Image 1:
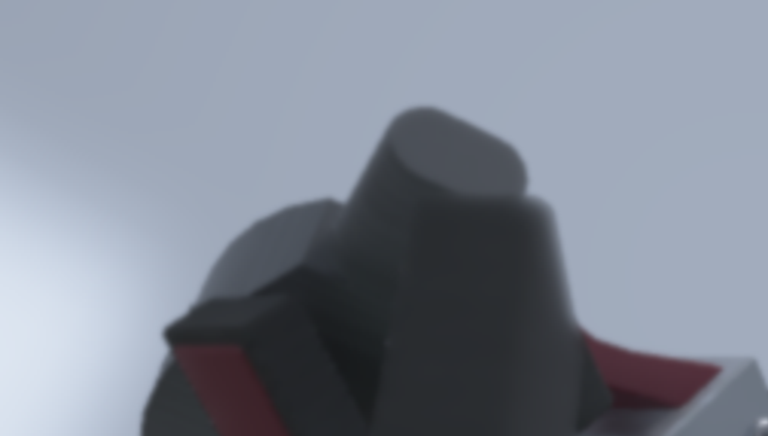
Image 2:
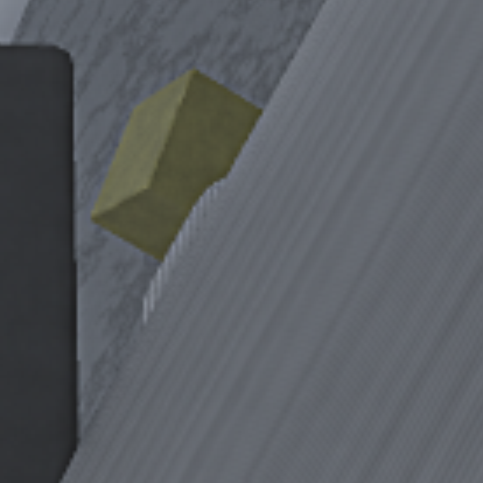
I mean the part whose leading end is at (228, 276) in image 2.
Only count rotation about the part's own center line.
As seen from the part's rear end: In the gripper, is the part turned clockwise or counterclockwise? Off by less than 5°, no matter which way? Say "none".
Clockwise

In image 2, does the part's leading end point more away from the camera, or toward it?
Away

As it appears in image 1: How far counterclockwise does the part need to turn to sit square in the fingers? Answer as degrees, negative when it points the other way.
-29

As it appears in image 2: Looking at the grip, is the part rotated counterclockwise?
No

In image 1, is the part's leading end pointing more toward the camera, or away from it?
Toward
